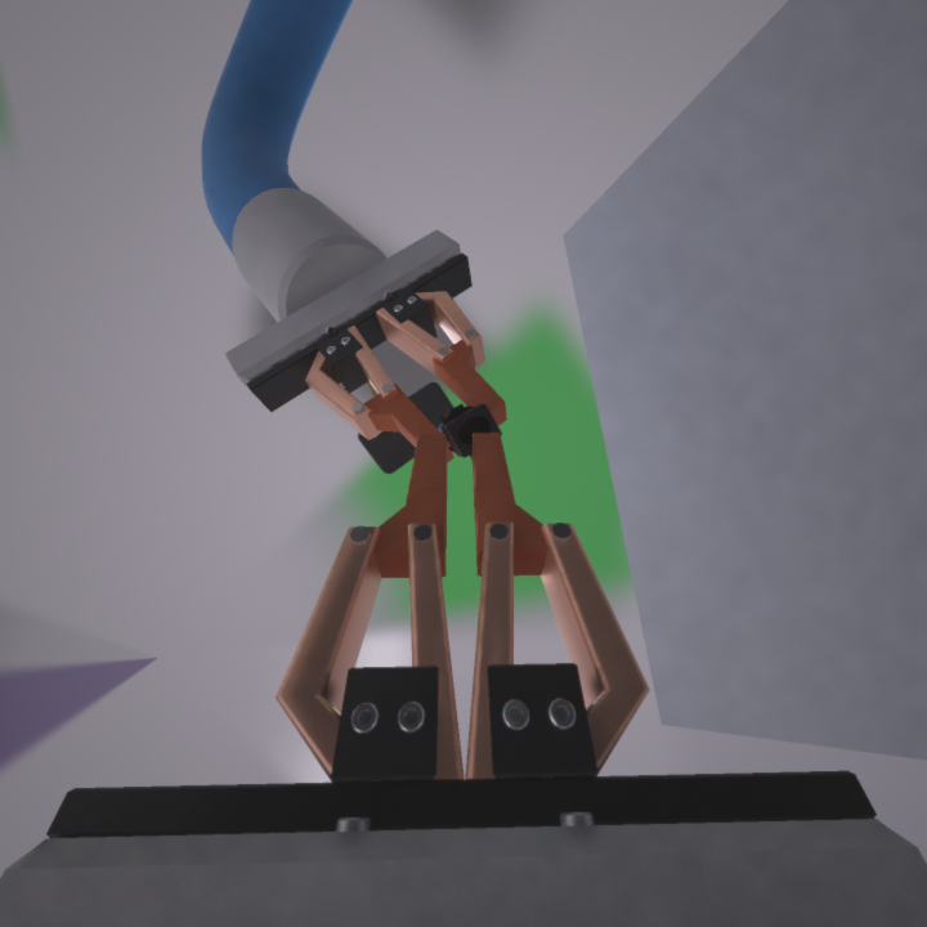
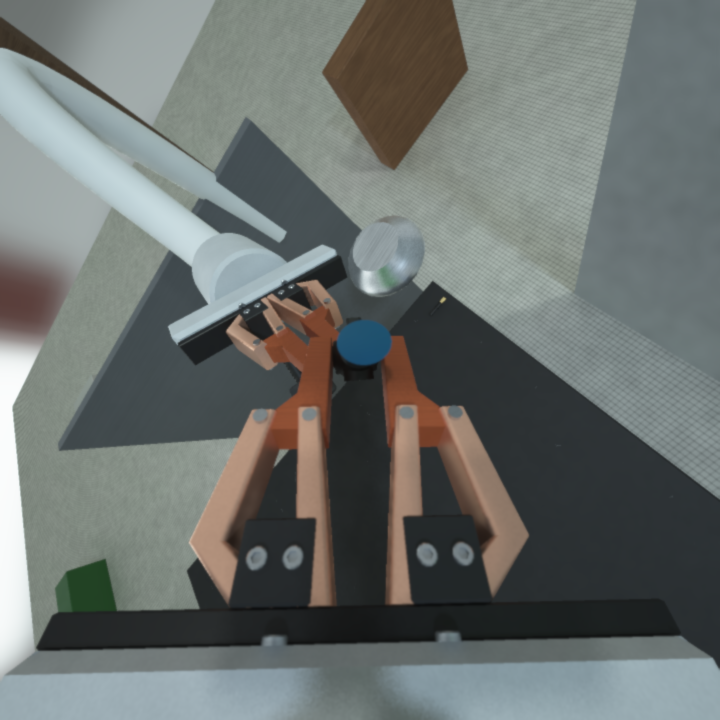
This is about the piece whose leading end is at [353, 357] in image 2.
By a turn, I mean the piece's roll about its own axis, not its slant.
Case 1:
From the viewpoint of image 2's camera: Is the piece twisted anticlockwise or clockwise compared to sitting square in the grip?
Anticlockwise
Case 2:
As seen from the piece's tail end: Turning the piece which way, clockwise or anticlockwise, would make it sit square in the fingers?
Clockwise
